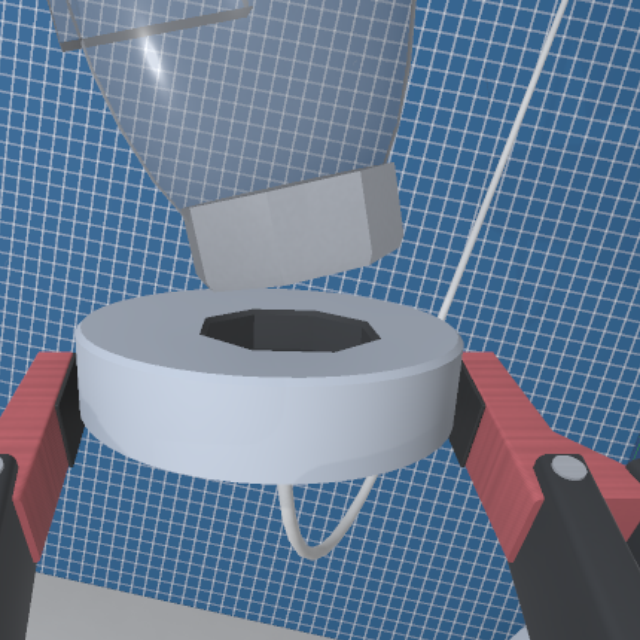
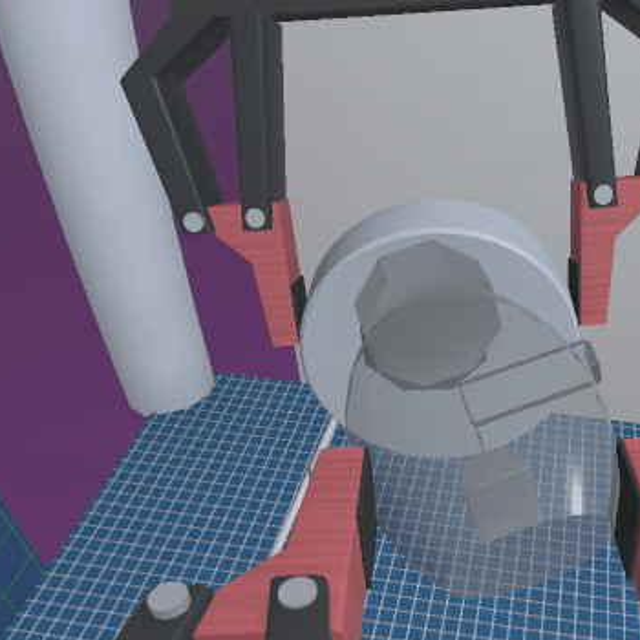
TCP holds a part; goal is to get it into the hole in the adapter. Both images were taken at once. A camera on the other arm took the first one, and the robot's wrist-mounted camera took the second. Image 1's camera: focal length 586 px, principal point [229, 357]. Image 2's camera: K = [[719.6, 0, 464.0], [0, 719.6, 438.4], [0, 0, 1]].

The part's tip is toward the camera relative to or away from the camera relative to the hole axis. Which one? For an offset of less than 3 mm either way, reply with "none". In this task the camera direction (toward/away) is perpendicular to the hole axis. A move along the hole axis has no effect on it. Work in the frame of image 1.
toward
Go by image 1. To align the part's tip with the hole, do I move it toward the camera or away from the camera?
away
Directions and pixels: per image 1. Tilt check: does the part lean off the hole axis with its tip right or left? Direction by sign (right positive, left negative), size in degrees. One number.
+13
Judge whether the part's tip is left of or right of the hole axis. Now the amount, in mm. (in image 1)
right, 1.0 mm
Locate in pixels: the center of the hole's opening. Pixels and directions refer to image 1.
[287, 327]
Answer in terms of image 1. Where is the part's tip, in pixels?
[296, 265]
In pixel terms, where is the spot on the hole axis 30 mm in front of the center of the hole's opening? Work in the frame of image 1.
[295, 157]
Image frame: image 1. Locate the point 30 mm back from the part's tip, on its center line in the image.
[256, 42]
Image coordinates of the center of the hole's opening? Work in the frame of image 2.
[424, 340]
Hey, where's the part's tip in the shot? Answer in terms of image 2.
[421, 300]
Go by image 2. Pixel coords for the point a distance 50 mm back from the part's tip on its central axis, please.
[484, 449]
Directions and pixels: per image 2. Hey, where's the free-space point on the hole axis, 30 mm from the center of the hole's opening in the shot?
[423, 417]
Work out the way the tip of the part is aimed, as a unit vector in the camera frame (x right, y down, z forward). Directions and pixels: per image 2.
[-0.26, -0.65, 0.72]
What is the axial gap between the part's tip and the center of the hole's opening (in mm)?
14.3 mm
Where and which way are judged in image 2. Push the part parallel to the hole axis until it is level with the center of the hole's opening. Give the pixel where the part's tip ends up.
[422, 268]
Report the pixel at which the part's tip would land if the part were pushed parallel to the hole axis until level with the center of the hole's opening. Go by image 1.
[292, 359]
